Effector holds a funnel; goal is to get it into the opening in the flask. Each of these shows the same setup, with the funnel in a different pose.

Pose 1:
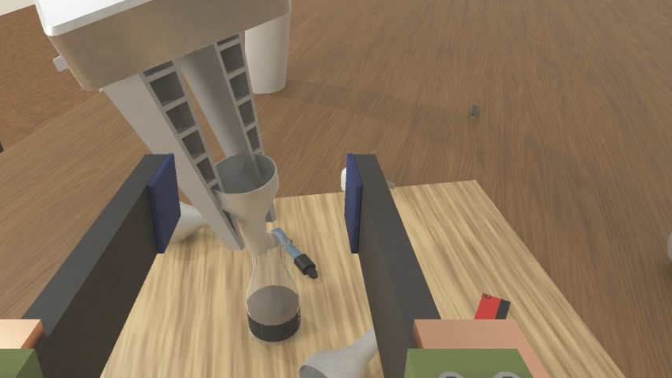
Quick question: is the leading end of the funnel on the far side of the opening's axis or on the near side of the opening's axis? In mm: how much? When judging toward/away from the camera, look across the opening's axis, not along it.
near side, 6.9 mm
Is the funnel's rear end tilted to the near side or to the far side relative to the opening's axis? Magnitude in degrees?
near side, 4 degrees
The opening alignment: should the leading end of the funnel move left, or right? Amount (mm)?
right, 5.7 mm
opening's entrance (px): (267, 241)
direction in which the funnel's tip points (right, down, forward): [0.11, 0.78, 0.62]

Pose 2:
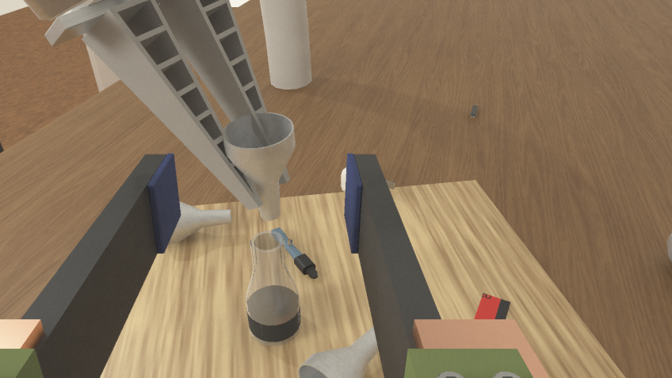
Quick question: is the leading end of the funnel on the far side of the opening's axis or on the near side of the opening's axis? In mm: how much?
near side, 1.3 mm
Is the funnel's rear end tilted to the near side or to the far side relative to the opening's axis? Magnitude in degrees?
near side, 3 degrees
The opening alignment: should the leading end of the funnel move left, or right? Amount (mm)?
left, 3.4 mm
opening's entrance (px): (267, 241)
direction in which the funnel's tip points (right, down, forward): [0.08, 0.79, 0.61]

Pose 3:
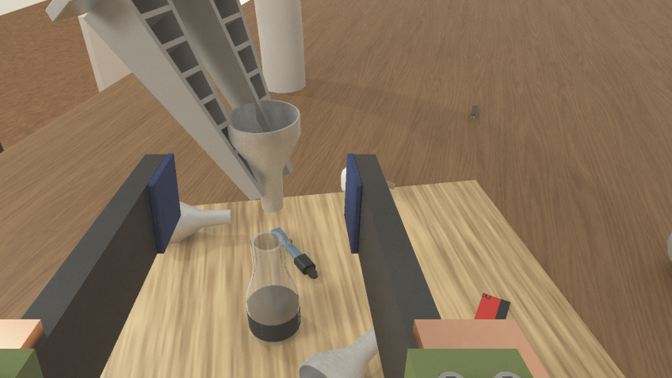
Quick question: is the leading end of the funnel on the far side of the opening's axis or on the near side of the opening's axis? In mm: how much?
near side, 5.5 mm
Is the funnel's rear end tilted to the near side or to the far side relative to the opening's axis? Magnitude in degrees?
near side, 1 degree
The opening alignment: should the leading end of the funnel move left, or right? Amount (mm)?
left, 5.0 mm
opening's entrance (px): (267, 241)
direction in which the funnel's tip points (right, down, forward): [0.06, 0.81, 0.58]
